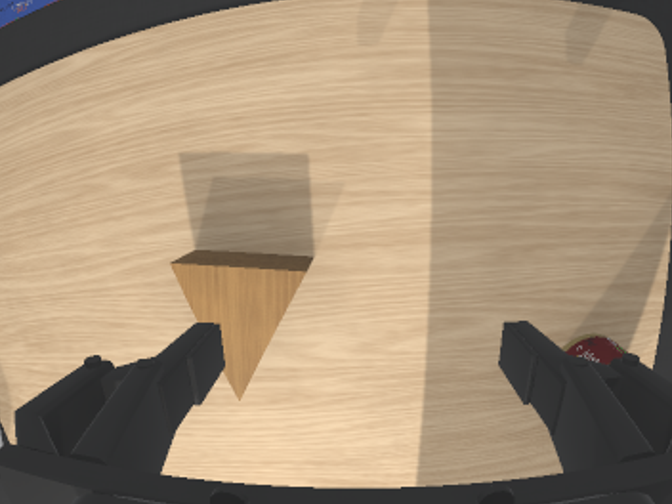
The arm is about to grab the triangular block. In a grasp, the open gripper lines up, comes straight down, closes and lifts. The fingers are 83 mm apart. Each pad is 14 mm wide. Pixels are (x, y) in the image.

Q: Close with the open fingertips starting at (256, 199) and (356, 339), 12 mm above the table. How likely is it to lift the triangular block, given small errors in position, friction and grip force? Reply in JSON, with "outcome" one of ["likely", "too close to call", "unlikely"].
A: {"outcome": "too close to call"}
